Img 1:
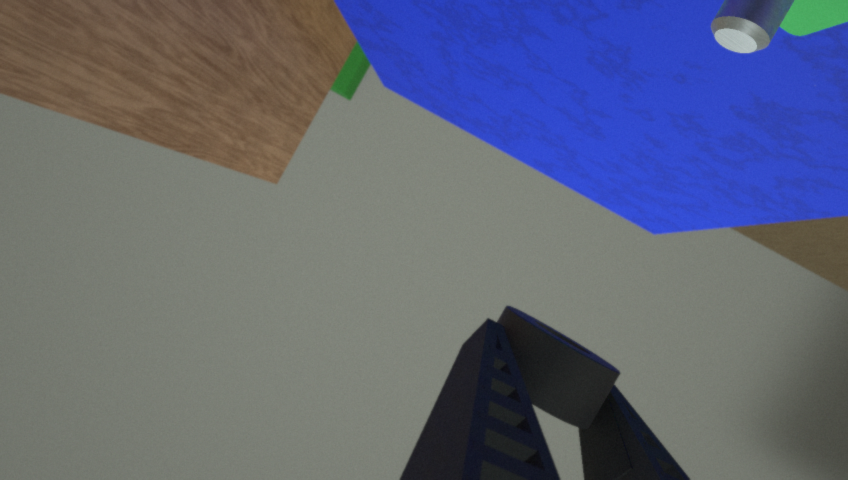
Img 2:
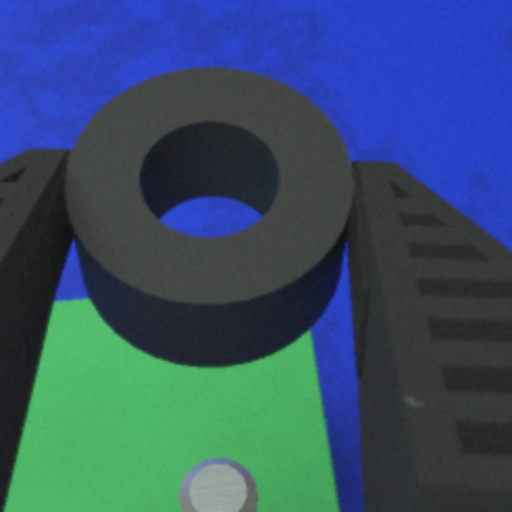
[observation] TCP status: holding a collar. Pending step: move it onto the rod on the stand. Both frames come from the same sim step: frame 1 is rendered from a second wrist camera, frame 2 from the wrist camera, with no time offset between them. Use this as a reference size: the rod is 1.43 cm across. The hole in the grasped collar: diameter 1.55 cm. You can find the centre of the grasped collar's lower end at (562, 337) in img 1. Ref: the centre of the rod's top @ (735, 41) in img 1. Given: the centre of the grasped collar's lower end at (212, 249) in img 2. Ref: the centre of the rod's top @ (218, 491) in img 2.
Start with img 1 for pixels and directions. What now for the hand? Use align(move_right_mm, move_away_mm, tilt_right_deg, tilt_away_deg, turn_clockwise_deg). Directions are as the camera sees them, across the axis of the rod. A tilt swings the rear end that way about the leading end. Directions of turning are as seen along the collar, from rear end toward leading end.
align(0.2, 0.4, 0, 0, 0)
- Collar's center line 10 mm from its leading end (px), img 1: (542, 371)
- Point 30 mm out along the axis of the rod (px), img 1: (673, 147)
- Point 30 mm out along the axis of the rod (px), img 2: (215, 425)
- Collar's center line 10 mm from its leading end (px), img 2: (210, 204)
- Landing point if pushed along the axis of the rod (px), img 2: (220, 492)
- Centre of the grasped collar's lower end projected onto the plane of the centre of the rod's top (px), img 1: (735, 40)
